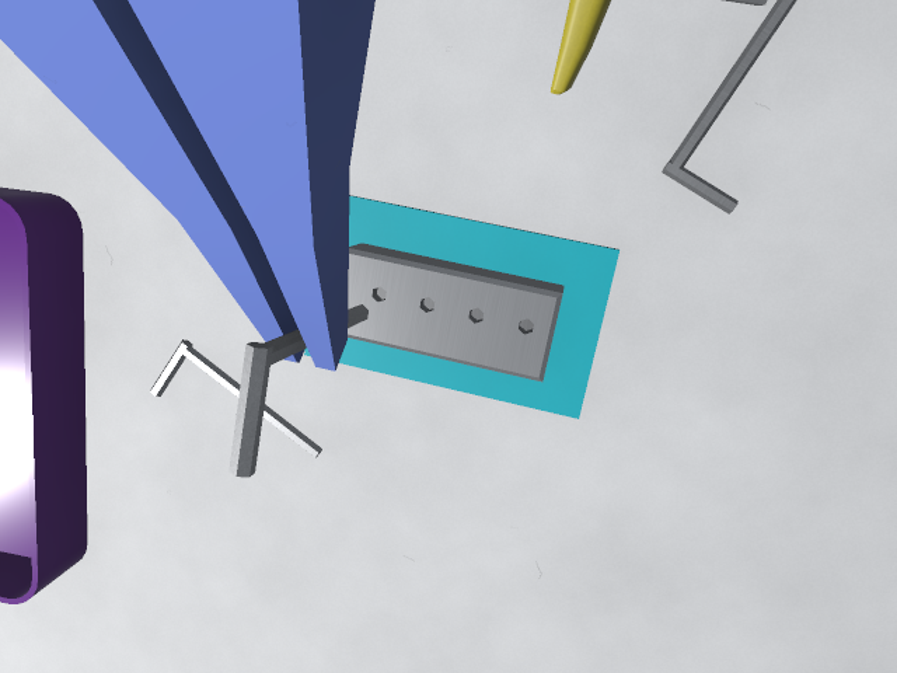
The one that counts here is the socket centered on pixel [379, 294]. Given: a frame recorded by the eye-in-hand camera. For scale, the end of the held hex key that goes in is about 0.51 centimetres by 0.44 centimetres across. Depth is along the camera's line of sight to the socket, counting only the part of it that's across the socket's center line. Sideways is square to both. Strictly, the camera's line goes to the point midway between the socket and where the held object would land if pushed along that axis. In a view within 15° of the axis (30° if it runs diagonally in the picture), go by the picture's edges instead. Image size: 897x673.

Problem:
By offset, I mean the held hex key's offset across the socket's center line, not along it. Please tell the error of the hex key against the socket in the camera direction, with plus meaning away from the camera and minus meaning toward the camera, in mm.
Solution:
-7 mm

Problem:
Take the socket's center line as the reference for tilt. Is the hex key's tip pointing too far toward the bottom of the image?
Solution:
Yes

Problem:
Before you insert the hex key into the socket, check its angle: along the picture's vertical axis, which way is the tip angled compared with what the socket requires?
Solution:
Down
